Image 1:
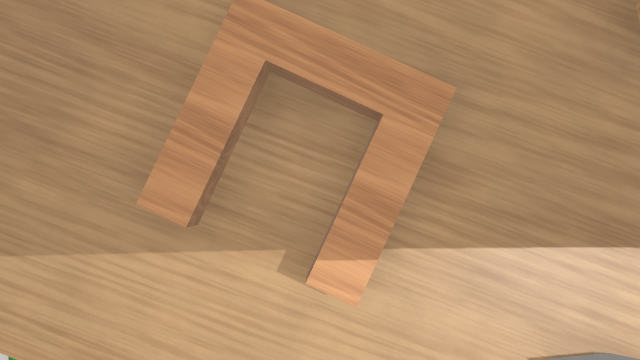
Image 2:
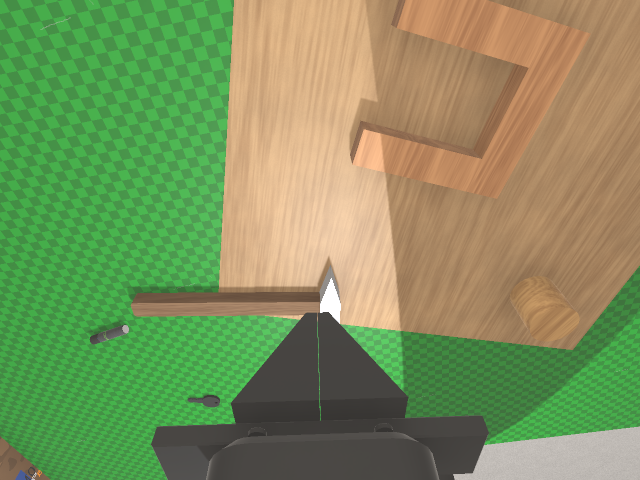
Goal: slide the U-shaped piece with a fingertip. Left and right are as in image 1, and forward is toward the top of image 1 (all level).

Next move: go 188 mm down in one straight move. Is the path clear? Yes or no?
Yes
